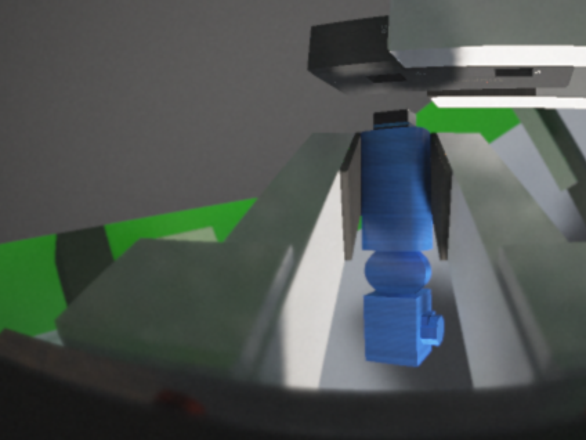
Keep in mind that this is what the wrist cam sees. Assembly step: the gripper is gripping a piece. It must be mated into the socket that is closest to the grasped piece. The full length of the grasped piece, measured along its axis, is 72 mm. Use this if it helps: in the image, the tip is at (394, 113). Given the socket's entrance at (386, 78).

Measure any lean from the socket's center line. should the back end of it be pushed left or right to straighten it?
left

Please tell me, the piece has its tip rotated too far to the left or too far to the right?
Too far to the left.

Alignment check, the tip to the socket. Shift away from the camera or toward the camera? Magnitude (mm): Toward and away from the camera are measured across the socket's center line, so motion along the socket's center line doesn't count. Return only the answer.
3.3 mm away

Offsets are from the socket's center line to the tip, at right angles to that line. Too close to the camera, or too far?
Too close.

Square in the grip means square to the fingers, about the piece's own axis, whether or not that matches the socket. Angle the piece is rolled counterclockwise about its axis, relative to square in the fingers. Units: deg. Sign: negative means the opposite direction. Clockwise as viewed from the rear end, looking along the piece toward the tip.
+20

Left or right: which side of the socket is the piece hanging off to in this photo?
right

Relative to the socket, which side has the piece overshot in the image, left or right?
Right

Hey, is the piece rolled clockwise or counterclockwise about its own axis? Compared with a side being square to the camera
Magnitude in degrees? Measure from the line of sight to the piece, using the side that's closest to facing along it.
20 deg counterclockwise

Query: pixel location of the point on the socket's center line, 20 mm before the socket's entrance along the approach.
(384, 141)

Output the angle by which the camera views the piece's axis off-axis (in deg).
76

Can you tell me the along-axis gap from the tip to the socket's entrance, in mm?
11.8

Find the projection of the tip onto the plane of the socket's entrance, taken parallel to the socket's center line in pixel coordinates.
(395, 75)
